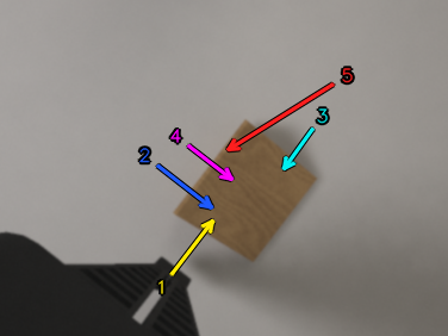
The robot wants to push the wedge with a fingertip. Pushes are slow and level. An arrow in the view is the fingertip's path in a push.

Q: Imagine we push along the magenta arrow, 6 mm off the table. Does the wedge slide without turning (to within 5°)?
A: Yes

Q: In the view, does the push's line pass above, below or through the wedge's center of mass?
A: Through it

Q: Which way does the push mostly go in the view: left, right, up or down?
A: right

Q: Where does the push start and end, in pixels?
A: From (189, 146) to (231, 178)
